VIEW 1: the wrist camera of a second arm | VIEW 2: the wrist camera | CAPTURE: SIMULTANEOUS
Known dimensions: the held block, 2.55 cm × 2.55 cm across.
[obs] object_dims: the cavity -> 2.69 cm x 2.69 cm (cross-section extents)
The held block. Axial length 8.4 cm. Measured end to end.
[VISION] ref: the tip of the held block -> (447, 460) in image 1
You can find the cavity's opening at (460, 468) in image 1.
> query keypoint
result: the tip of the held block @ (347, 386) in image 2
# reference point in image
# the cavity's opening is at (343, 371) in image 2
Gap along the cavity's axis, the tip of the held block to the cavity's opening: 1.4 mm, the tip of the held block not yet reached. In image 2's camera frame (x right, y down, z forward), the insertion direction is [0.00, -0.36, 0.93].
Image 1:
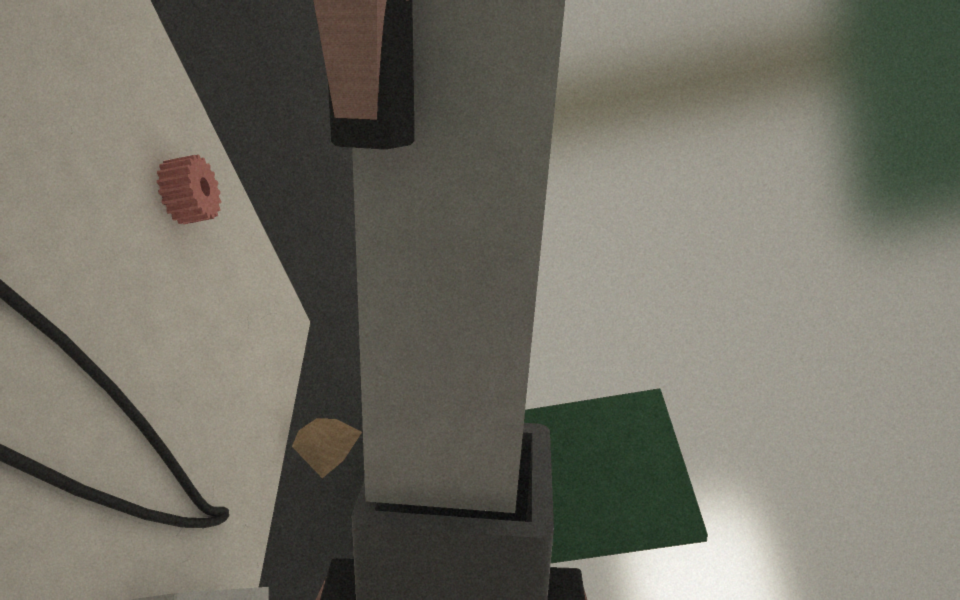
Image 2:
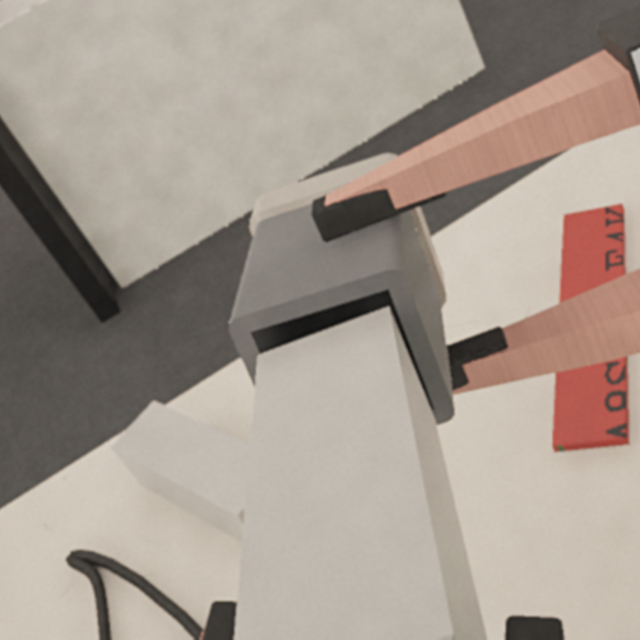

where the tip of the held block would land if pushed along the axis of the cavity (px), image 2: (348, 382)
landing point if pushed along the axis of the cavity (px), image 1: (447, 467)
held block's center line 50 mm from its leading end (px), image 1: (456, 207)
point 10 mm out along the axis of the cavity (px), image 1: (461, 422)
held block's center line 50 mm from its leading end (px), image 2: (364, 563)
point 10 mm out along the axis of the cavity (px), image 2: (342, 401)

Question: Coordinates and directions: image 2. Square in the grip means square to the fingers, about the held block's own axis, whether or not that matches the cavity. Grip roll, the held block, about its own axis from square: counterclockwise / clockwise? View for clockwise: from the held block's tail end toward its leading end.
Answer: counterclockwise

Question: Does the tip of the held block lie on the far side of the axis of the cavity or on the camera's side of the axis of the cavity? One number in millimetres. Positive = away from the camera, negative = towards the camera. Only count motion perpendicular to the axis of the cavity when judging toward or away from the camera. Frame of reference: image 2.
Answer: 2.4

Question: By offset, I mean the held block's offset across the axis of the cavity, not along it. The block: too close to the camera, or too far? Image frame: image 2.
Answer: Too far

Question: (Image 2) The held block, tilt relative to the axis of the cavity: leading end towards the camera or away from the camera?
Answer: away

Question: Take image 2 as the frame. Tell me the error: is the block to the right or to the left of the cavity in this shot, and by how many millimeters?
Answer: To the right, 0.9 millimeters

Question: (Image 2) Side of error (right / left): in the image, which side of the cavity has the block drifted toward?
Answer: Right
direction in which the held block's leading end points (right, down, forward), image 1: [-0.05, 0.89, 0.46]

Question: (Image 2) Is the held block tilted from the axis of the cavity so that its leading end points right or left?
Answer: left

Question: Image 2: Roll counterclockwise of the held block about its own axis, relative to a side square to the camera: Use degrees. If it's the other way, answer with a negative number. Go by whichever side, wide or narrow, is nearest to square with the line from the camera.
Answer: 16
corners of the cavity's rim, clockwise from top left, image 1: (402, 424), (532, 433), (532, 522), (374, 510)
